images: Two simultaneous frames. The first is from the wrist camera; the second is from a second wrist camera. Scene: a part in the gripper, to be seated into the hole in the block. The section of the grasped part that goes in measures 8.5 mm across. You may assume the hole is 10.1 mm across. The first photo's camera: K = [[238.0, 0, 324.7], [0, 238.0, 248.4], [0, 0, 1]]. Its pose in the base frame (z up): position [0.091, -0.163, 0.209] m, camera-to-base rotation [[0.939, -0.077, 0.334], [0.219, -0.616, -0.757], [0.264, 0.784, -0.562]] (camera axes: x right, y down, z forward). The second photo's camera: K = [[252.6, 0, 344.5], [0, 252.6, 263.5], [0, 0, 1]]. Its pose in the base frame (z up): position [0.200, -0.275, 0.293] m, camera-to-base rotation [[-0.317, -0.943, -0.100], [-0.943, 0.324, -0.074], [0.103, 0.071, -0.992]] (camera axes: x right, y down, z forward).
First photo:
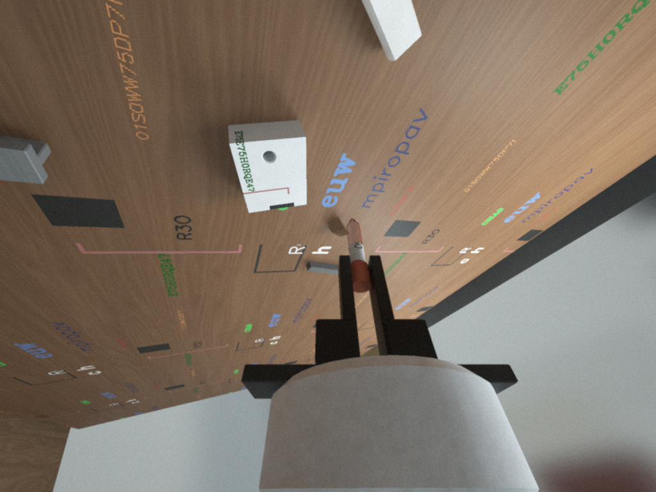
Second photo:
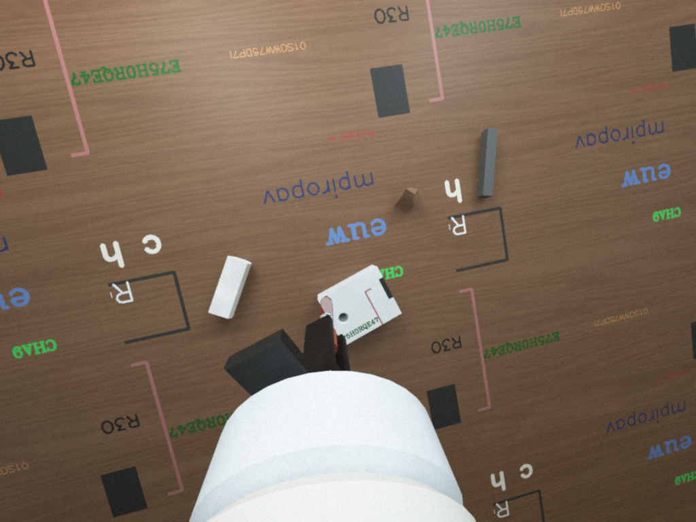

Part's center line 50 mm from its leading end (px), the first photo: [359, 278]
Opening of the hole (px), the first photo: [269, 157]
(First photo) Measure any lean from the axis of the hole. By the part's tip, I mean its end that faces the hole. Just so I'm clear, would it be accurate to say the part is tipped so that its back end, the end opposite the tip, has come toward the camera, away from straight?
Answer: Yes
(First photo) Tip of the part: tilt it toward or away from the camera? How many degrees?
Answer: Toward, 13°
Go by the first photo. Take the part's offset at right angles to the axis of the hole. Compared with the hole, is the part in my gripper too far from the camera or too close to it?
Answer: It's too far from the camera.
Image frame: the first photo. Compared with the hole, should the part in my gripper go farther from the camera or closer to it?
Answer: It should go closer to the camera.
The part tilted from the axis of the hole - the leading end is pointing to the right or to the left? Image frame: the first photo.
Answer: Right
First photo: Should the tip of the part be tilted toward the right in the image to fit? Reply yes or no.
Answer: no
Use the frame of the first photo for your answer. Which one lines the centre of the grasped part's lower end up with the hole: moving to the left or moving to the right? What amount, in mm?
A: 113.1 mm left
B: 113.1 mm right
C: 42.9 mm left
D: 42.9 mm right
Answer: C
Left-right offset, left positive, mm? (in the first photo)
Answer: -42.9 mm
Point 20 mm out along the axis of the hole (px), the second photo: [345, 323]
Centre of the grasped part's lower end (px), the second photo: [326, 297]
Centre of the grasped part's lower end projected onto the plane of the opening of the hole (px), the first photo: [321, 152]
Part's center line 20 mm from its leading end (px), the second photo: [326, 312]
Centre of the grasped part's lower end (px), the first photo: [352, 219]
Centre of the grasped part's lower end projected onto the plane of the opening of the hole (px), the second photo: [324, 281]
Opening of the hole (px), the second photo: [343, 318]
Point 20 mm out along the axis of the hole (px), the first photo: [272, 171]
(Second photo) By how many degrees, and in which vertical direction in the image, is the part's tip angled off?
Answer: 18° up
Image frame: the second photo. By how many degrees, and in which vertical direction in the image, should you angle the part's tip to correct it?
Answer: 18° down
